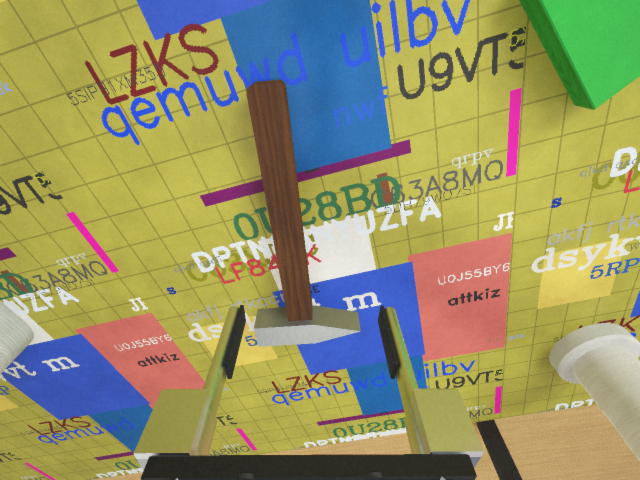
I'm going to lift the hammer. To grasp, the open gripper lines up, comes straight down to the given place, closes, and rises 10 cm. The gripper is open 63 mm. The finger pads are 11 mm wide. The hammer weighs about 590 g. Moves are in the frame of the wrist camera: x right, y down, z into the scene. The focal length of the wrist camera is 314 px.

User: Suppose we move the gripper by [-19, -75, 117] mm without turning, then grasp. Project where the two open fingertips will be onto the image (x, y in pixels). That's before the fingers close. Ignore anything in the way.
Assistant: [256, 190] and [330, 191]

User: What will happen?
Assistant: It swings in the fingers, since they grip too far from its center of mass.

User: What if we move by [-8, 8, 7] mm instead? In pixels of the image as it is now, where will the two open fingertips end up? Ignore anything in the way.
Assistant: [232, 325] and [360, 325]

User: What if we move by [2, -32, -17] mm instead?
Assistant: [239, 244] and [391, 245]
